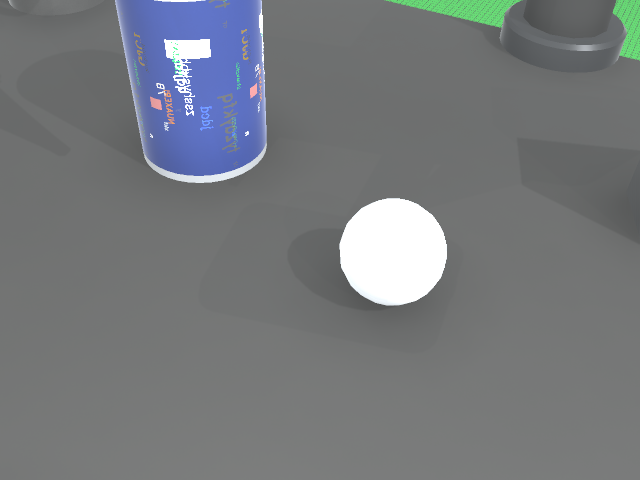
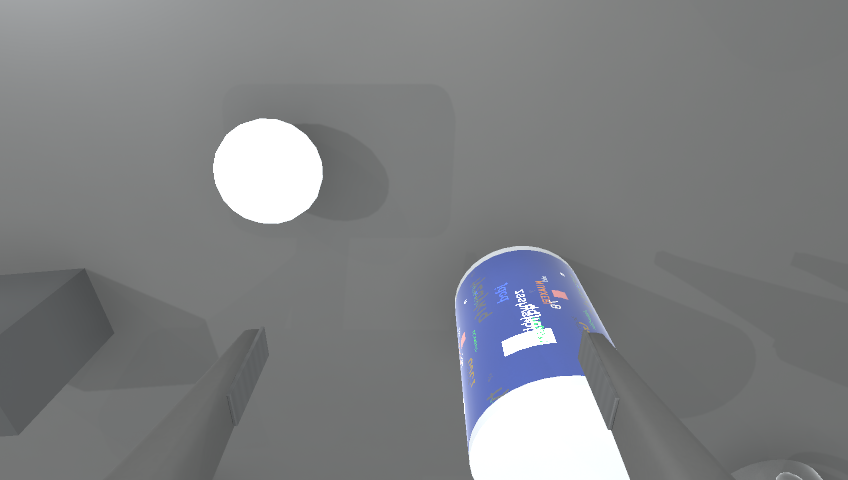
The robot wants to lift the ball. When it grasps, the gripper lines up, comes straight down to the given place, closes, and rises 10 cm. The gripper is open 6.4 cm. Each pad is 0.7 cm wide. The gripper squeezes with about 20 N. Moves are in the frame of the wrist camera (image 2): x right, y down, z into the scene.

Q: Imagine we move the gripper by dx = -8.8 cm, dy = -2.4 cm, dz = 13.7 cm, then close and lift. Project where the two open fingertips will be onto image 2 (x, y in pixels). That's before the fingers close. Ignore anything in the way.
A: [176, 233] and [308, 235]

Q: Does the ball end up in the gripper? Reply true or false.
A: false

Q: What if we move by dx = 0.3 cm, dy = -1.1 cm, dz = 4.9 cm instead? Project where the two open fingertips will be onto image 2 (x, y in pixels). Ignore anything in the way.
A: [328, 271] and [538, 273]

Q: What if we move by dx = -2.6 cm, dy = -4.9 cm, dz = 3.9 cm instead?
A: [221, 138] and [446, 140]

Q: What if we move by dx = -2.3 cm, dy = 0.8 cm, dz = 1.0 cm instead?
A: [178, 367] and [462, 370]

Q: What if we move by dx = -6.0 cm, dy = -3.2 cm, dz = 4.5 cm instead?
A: [114, 202] and [330, 204]
